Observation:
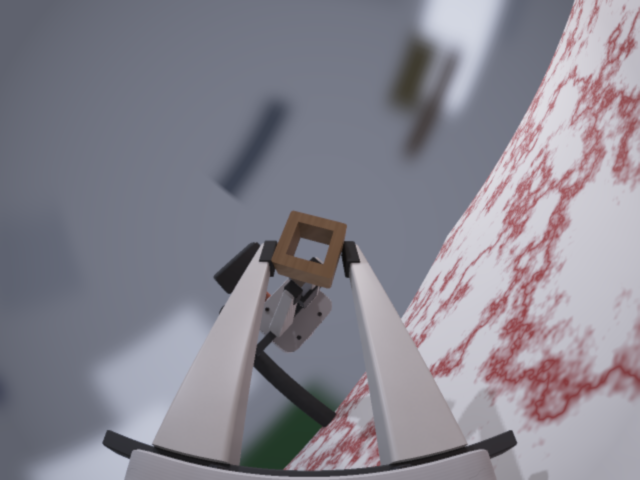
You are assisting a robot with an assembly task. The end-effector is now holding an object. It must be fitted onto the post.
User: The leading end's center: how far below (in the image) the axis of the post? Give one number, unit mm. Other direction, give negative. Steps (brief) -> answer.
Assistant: Leading end at [311, 256], post at [300, 275]
Gap along the axis ≈ 13.9 mm
Pushed straight on, it lands at [311, 262]
Its miss has a component of 12.8 px toward the top of the picture
Scale that way ≈ 1.58 px/mm
Offset = 12.8 / 1.58 = 8.1 mm
=> -8.1
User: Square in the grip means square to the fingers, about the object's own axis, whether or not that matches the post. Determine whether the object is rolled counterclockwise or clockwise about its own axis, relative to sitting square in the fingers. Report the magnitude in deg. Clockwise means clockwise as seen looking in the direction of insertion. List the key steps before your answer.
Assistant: Across its leading end, its midline runs from [285, 249] to [338, 263]
Square in the fingers, that would run from [284, 256] to [338, 256]
So it's rolled about 17° clockwise
=> 17° clockwise
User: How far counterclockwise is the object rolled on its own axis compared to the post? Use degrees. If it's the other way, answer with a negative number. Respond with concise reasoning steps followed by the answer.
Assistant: Across its leading end, its midline runs from [285, 249] to [338, 263]
Matched to the post, that would run from [291, 240] to [332, 273]
So it's rolled about 24° counterclockwise
=> 24
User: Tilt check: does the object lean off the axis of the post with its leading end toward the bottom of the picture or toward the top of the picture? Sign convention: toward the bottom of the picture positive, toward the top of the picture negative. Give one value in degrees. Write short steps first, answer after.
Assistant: Leading end at [311, 256]
10 mm back along its center line: [310, 249]
If it were straight, that would be at [311, 251]
The difference has a component of 2.4 px toward the top of the picture
At about 1.8 px/mm, that's 2.4 / 1.8 = 1.3 mm
Its rear end leans asin(1.3 / 10) = 7° that way, so its leading end points toward the bottom of the picture
=> 7
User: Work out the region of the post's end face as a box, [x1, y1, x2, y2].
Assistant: [287, 262, 312, 287]
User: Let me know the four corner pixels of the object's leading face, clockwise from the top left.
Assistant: [294, 226], [344, 240], [330, 289], [276, 273]
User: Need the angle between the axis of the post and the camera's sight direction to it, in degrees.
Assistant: 11
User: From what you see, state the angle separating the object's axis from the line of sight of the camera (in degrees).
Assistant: 23
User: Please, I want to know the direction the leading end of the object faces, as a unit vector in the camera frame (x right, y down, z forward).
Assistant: [0.01, 0.45, 0.89]
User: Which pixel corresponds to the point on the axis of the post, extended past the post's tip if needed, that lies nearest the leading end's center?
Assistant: [299, 270]
